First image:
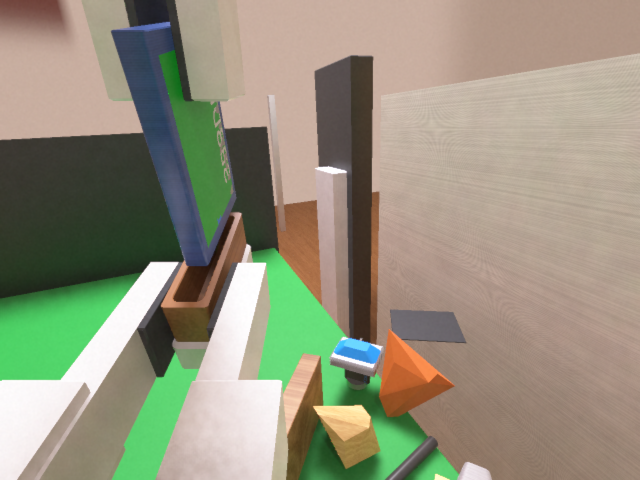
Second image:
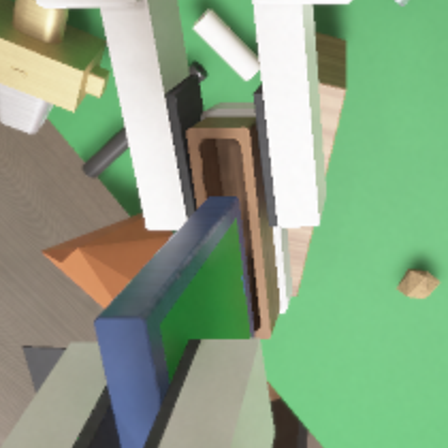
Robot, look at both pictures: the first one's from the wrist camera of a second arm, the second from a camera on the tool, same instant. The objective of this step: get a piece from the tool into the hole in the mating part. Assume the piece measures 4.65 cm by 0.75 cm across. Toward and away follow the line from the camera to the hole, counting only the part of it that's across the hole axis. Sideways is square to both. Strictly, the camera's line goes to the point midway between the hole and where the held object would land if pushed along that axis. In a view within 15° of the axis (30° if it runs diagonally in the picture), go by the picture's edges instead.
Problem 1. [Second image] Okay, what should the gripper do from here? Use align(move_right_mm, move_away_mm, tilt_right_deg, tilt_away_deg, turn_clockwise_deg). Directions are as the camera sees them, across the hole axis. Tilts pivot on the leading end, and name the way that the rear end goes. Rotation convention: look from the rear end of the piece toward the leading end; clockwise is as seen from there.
align(-6.5, -9.5, 0, 0, 0)
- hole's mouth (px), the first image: [208, 251]
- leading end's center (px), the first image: [214, 226]
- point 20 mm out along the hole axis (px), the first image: [195, 203]
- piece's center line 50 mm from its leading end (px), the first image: [182, 86]
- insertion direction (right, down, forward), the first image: [0.00, 0.80, 0.60]
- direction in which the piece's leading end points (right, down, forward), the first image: [0.00, 0.80, 0.60]
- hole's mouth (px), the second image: [231, 240]
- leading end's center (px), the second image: [234, 289]
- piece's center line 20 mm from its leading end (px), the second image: [214, 325]
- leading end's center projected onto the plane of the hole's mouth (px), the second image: [236, 284]
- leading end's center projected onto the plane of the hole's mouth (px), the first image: [216, 233]
